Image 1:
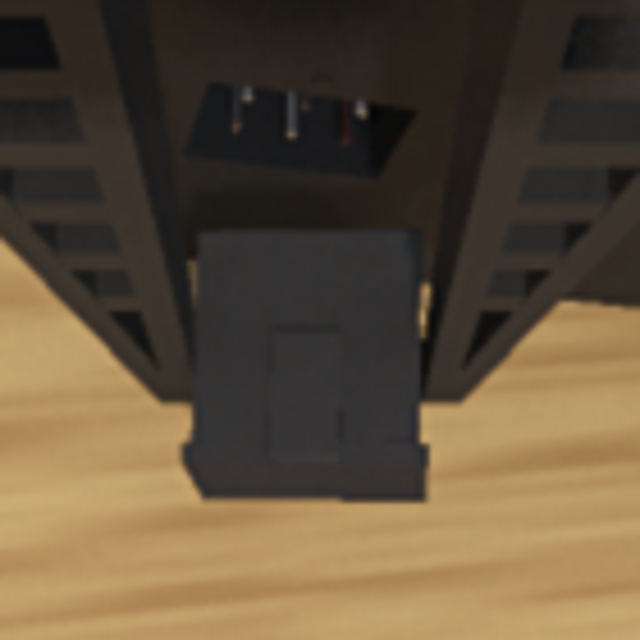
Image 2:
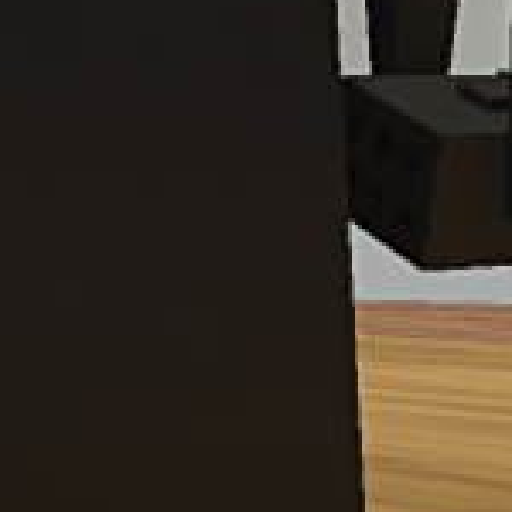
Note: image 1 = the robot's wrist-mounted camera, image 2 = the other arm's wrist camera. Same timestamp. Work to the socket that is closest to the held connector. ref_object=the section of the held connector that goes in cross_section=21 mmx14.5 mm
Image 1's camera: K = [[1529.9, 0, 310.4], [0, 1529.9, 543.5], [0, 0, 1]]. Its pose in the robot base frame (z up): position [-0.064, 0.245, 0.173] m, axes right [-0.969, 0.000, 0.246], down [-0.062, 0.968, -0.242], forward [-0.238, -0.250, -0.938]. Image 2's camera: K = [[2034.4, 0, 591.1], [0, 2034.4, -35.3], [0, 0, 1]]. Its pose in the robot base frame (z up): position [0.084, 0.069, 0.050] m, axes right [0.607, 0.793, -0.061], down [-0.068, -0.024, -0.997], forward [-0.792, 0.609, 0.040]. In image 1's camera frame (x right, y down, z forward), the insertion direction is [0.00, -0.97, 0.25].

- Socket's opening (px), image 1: (297, 133)
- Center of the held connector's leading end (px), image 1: (314, 258)
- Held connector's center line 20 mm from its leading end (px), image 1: (310, 455)
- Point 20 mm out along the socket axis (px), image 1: (297, 312)
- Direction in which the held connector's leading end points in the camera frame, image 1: [0.02, -0.98, 0.20]
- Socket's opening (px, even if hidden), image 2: (242, 237)
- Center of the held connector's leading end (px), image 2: (379, 170)
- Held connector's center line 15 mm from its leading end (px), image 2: (498, 166)
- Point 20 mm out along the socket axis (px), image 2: (413, 217)
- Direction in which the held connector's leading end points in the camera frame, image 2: [-0.80, -0.03, -0.60]
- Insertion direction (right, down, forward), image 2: [-0.79, 0.02, -0.61]
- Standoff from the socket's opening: 16 mm
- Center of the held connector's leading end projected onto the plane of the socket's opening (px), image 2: (237, 184)
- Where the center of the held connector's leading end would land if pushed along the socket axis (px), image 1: (314, 108)

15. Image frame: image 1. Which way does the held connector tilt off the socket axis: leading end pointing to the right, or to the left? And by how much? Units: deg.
Right, 1.3 deg

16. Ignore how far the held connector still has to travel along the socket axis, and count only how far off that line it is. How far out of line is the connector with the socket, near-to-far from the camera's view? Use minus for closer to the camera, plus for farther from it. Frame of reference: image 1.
-5 mm

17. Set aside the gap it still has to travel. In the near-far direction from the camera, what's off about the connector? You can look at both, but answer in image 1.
It's too near the camera.

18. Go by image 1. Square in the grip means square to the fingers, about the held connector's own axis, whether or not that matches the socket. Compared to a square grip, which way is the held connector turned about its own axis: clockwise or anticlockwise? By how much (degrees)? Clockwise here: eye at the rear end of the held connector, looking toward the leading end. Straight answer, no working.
Anticlockwise, 3.5 deg

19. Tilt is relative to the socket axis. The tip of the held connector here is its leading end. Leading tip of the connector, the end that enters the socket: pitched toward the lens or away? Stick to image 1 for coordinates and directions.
Toward the lens

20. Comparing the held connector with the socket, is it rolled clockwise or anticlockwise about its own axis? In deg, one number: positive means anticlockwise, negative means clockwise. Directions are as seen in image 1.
17.7

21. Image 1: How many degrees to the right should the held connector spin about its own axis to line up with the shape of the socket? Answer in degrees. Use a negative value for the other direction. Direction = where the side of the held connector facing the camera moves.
17.7

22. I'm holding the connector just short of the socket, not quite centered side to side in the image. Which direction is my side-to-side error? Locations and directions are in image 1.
Rightward.

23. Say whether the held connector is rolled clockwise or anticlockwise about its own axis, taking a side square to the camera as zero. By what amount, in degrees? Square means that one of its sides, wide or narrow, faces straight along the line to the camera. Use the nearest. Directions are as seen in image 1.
Anticlockwise, 3.9 deg
